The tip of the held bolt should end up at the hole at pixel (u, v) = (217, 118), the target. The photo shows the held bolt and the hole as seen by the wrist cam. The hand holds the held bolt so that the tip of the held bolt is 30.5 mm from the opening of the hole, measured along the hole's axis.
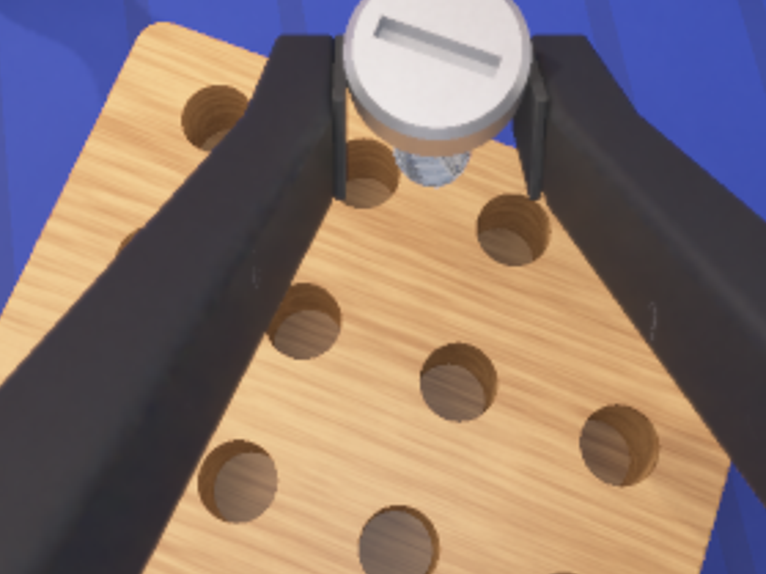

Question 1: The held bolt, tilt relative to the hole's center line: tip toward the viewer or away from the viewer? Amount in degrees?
2° away
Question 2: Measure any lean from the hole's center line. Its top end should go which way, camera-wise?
Away from the camera.
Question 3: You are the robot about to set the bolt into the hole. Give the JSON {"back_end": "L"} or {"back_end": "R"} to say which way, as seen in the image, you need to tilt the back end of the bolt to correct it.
{"back_end": "R"}
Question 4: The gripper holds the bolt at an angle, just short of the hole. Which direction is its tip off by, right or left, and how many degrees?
Right, 2 degrees
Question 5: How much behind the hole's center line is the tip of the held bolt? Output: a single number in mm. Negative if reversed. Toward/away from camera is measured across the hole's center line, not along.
-18.8
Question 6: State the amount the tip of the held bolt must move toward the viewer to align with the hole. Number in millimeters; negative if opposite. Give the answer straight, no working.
-18.8
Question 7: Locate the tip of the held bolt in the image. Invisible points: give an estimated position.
[432, 151]
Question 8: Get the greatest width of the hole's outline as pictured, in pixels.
74
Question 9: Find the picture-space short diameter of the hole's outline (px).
68
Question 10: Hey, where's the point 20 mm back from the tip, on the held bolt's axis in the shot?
[434, 102]
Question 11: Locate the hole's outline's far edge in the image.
[214, 84]
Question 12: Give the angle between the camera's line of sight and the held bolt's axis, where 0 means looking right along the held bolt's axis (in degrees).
16
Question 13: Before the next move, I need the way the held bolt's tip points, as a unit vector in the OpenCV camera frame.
[0.04, 0.31, 0.95]
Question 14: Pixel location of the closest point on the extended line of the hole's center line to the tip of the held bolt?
[193, 42]
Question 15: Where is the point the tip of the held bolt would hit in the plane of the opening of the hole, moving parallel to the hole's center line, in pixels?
[421, 213]
